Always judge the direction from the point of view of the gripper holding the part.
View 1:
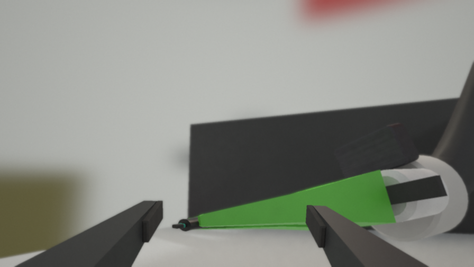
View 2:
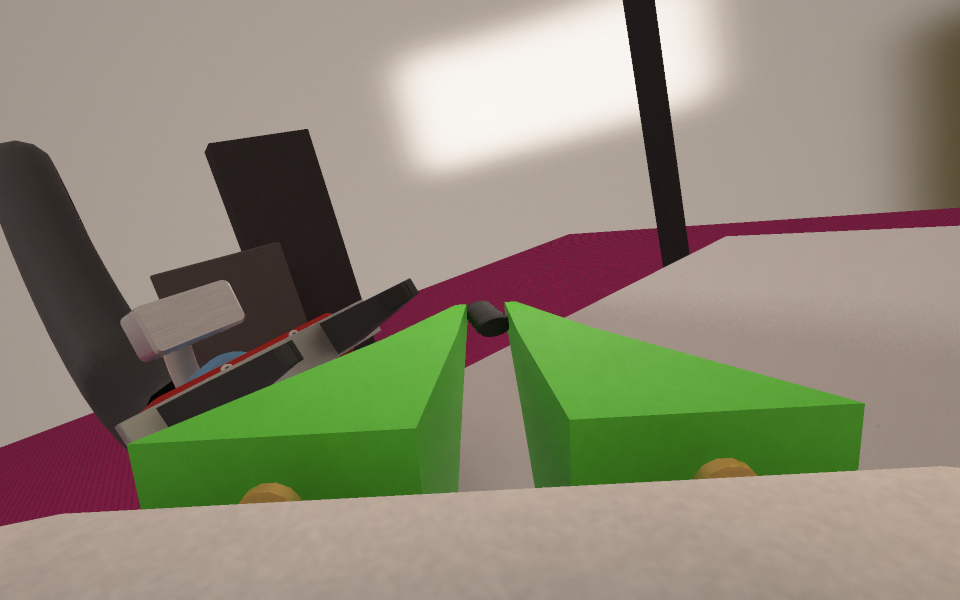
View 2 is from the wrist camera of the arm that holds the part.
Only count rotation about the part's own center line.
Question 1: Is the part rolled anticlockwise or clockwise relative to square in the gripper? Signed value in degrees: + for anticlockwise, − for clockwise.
11
